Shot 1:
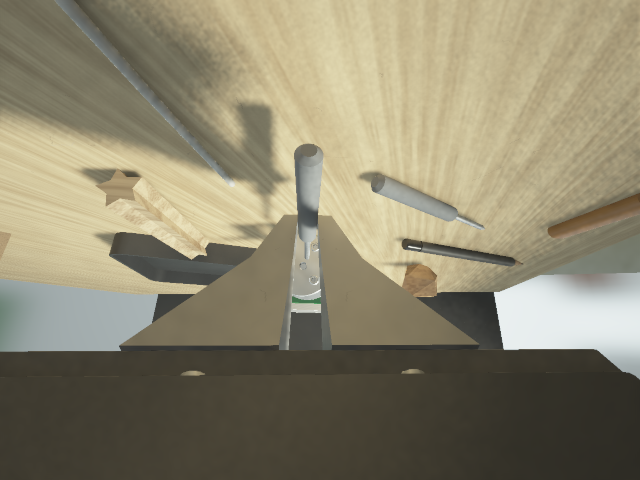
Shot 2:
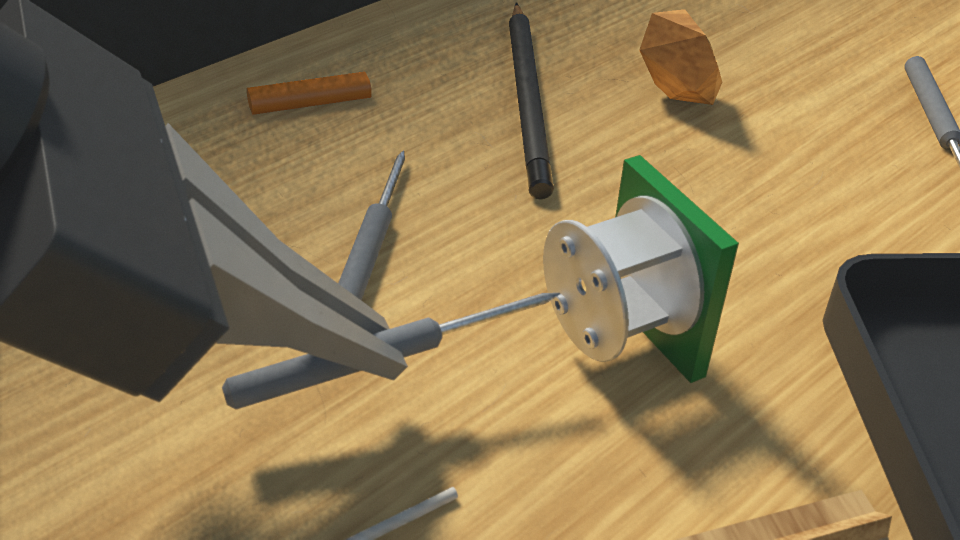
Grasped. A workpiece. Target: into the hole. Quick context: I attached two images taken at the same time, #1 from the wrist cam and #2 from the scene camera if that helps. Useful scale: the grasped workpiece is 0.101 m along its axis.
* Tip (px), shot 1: (307, 259)
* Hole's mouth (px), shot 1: (303, 266)
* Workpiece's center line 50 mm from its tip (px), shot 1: (307, 226)
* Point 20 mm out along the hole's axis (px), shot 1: (298, 258)
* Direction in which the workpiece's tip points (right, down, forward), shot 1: [-0.05, 0.39, 0.92]
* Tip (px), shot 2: (560, 293)
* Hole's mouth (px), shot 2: (581, 286)
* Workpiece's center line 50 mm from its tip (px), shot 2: (400, 342)
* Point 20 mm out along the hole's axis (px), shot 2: (522, 306)
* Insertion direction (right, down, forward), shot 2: [0.87, -0.29, 0.39]
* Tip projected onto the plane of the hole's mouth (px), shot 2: (574, 288)
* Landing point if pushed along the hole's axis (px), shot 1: (308, 261)

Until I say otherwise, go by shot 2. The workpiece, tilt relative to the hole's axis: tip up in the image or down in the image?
Down

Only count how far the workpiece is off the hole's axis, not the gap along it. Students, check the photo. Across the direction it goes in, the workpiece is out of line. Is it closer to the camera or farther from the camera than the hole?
Farther

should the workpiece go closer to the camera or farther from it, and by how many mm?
closer to the camera, 4.6 mm

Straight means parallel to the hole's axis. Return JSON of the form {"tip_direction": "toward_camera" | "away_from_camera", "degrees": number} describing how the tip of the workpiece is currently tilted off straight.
{"tip_direction": "toward_camera", "degrees": 9}

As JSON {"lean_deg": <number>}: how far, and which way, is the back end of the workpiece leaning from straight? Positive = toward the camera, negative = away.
{"lean_deg": -9}
